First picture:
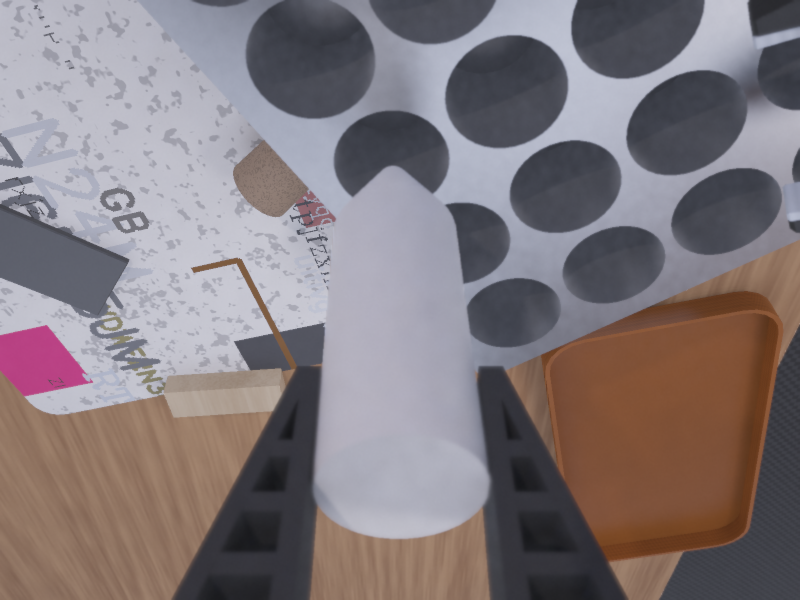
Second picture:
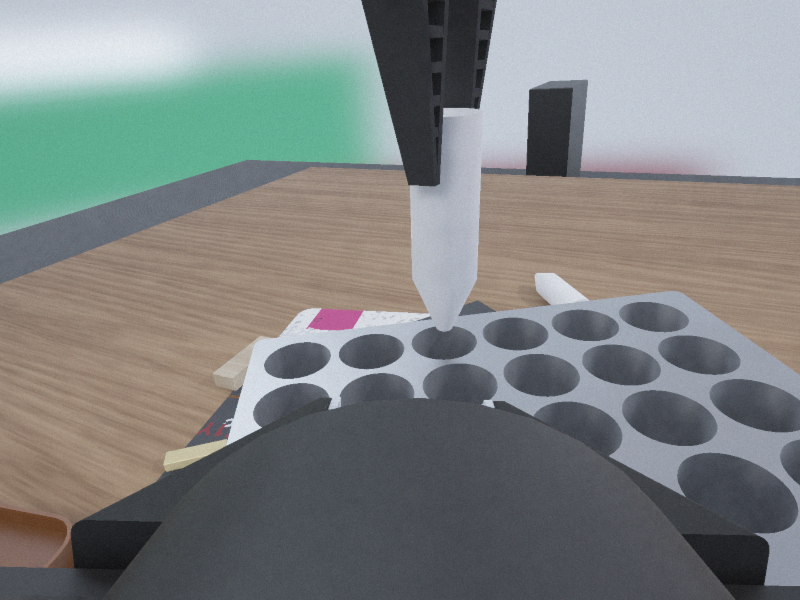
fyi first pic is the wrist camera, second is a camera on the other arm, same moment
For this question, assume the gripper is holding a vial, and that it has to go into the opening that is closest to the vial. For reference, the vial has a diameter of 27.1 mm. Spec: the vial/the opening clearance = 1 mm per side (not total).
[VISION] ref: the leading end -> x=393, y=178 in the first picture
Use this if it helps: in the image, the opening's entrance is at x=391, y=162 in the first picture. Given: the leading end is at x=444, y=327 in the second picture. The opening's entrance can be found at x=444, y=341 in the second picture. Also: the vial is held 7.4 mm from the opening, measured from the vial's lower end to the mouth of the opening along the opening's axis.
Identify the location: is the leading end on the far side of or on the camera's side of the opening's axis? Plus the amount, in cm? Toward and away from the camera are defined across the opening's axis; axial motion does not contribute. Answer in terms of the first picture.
camera's side, 0.04 cm

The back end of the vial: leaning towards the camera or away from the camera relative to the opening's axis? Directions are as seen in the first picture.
towards

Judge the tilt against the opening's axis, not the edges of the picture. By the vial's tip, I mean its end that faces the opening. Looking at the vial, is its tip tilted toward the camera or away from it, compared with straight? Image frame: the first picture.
away
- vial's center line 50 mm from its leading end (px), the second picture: x=444, y=217
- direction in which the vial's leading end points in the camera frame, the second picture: [0.03, 0.89, 0.45]
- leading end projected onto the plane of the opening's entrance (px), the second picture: x=444, y=341

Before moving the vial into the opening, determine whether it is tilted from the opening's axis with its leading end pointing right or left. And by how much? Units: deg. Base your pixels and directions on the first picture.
right, 1 deg
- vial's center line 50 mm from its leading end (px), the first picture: x=396, y=316
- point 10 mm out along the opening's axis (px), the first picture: x=393, y=185
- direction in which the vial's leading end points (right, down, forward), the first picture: [-0.02, -0.66, 0.75]
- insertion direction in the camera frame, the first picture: [-0.04, -0.68, 0.73]
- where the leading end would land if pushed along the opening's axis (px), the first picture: x=392, y=161
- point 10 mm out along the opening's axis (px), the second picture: x=443, y=322
